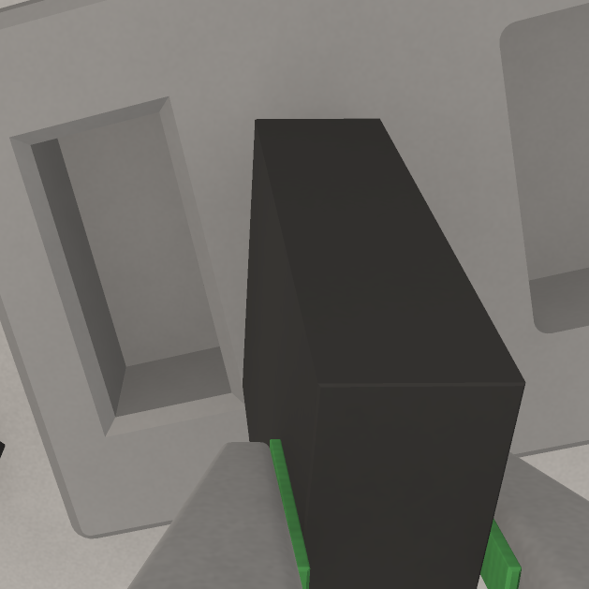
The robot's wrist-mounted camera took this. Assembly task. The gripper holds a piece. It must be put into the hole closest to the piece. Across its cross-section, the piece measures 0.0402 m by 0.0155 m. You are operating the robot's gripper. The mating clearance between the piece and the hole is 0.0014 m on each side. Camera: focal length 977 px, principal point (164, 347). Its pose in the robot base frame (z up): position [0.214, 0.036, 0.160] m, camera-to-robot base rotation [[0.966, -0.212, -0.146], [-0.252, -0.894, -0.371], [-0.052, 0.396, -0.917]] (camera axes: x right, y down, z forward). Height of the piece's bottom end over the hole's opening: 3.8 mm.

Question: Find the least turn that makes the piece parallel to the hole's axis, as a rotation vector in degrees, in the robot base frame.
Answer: [-10, -1, 0]

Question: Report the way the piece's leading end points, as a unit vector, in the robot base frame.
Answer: [-0.01, 0.17, -0.99]

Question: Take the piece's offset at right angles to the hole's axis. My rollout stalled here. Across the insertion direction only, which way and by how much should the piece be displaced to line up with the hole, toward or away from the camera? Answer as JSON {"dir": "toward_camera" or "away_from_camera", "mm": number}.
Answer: {"dir": "away_from_camera", "mm": 3.9}

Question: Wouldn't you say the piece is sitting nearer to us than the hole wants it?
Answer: Yes

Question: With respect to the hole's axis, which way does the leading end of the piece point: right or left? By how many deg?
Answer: 3° left

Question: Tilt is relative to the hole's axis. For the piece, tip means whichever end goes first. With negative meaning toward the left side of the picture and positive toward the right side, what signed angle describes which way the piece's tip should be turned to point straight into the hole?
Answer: +3°

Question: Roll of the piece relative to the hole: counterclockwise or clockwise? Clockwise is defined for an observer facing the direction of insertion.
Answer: clockwise

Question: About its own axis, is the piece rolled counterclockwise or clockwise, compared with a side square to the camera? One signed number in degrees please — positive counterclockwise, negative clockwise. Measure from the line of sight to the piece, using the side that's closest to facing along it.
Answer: -17

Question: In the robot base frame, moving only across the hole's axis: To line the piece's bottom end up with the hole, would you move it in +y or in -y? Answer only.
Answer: +y

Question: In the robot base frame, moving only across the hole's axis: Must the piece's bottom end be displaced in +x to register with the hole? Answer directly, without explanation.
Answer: no

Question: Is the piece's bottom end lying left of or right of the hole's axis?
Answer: right

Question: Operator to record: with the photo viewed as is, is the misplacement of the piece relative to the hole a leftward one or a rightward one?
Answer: Rightward

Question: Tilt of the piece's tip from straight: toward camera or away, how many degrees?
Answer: Toward, 9°

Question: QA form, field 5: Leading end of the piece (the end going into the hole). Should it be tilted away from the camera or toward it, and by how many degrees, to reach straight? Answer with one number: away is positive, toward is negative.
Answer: 9°

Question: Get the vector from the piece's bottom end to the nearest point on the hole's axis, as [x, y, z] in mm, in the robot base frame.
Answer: [-23.8, 1.8, 0.0]
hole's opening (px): (134, 279)
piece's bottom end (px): (305, 262)
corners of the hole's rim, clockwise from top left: (27, 148), (158, 114), (231, 398), (114, 423)
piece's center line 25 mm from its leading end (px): (332, 364)
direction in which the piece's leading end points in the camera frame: [0.00, -0.54, 0.84]
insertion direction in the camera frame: [0.05, -0.40, 0.92]
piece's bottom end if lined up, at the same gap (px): (132, 288)
